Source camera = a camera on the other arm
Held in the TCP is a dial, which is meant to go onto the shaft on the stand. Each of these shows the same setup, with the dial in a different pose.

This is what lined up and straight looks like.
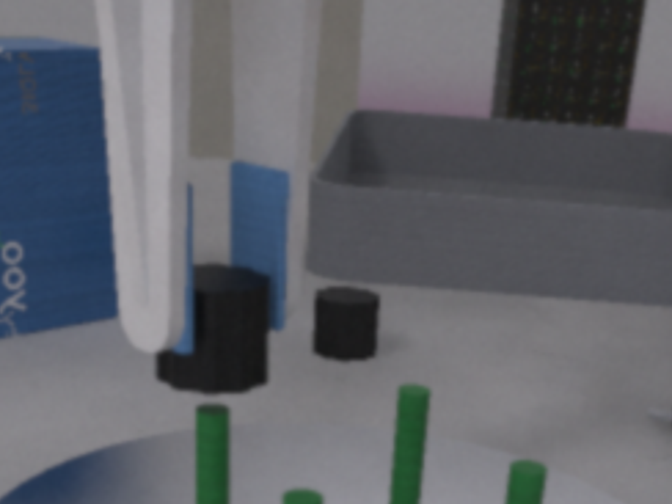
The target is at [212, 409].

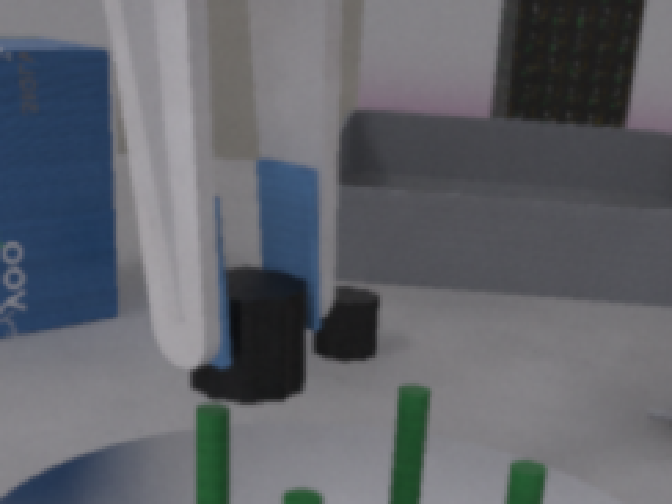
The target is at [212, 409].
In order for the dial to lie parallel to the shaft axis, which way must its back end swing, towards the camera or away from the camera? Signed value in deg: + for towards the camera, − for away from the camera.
-2
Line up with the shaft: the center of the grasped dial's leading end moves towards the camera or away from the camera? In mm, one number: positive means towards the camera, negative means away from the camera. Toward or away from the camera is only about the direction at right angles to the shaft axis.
-6
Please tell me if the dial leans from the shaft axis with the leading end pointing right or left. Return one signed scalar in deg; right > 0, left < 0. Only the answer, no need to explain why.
1
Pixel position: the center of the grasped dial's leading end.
[248, 383]

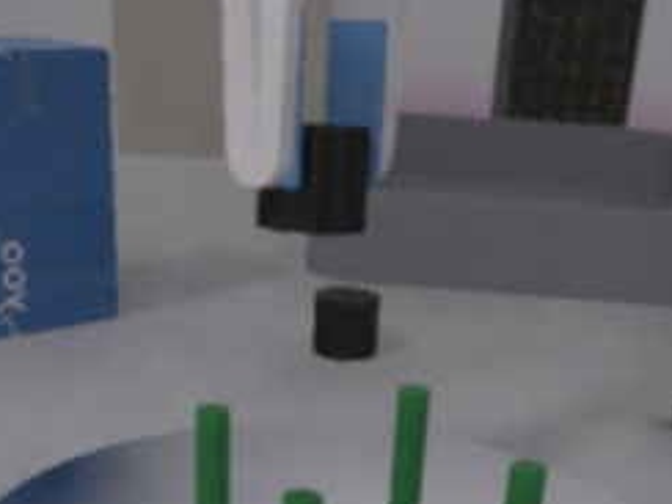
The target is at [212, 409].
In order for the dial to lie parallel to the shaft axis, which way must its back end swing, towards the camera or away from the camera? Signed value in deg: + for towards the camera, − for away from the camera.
5
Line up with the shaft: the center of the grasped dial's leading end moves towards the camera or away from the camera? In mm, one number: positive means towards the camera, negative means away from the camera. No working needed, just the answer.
17
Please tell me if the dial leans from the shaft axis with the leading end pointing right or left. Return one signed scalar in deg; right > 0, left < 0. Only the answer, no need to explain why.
0
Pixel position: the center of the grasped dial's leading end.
[310, 228]

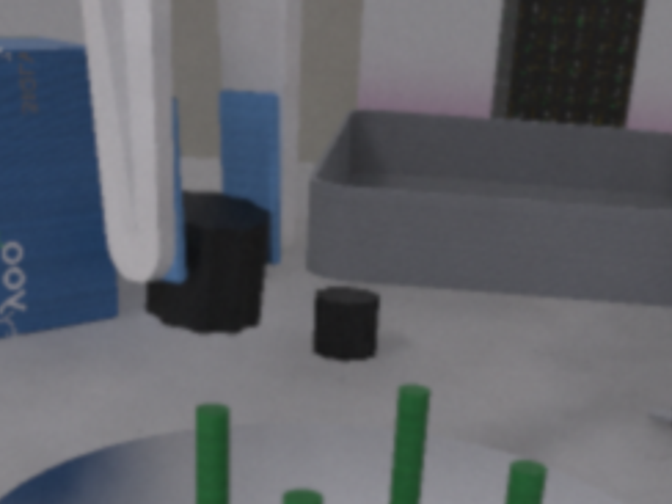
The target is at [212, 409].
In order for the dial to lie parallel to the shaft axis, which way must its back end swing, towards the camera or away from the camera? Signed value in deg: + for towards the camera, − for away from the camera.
-6
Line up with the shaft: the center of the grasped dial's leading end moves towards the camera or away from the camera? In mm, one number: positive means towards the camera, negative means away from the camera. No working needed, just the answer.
-1
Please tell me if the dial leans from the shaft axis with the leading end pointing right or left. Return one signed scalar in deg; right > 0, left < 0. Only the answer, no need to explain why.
-4
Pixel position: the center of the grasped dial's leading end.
[203, 311]

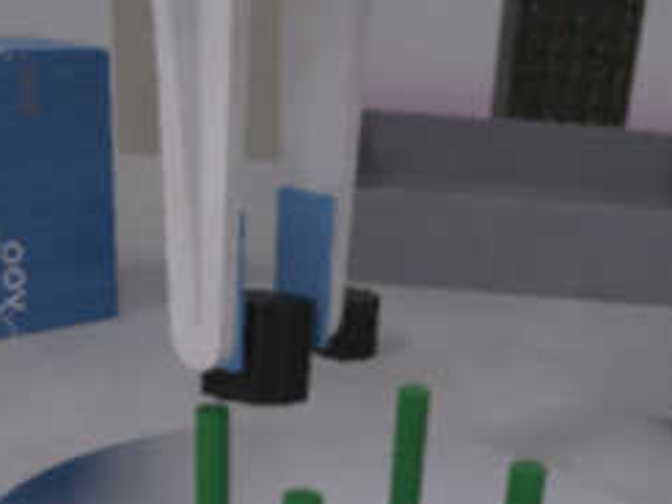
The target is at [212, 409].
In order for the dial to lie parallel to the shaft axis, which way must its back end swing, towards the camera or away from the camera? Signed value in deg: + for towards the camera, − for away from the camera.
7
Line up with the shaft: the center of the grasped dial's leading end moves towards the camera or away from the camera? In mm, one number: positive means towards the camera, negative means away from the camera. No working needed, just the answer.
5
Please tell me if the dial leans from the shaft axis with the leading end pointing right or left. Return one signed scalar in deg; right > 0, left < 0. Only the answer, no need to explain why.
-2
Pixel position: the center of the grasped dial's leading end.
[254, 394]

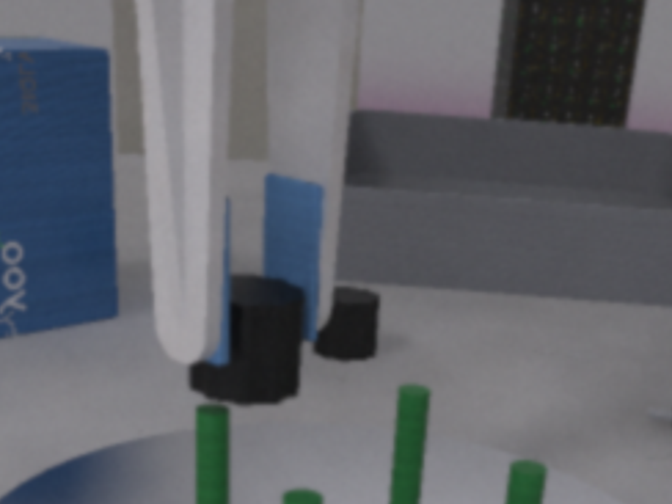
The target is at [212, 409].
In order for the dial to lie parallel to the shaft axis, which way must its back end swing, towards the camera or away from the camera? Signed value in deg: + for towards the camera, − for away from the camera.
-1
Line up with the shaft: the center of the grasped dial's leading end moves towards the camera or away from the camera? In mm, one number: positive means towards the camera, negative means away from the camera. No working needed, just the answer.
1
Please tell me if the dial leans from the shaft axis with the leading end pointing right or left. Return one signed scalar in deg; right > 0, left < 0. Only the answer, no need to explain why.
-1
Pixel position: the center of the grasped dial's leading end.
[244, 386]

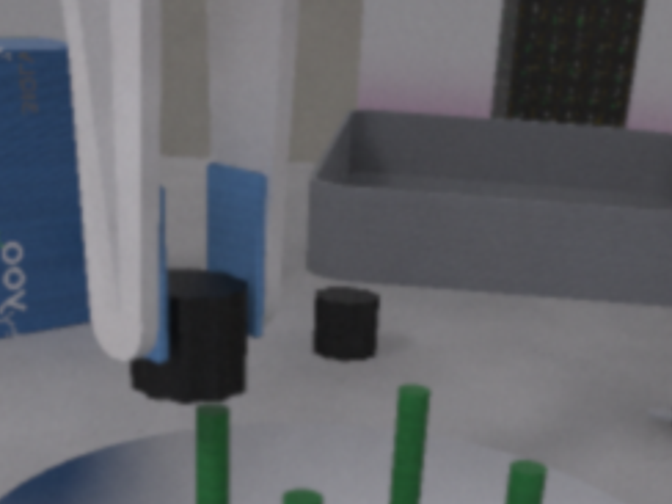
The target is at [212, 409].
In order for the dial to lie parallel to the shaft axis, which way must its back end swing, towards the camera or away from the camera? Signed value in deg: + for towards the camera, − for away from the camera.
0
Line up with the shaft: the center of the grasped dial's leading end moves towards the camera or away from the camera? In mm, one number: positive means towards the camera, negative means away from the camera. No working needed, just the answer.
-7
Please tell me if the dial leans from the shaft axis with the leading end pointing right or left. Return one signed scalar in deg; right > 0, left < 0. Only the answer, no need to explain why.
0
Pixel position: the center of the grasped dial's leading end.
[189, 384]

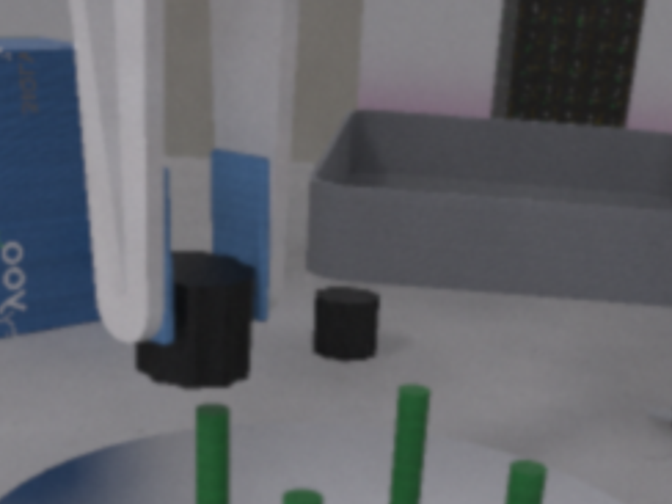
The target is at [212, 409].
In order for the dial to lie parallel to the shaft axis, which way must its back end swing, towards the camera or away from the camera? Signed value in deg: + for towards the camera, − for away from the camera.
-4
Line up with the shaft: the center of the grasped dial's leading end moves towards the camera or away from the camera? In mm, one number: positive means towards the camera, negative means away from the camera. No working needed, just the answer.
-3
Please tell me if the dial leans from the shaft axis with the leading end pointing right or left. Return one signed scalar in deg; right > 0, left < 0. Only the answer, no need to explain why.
-2
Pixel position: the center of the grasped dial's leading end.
[193, 367]
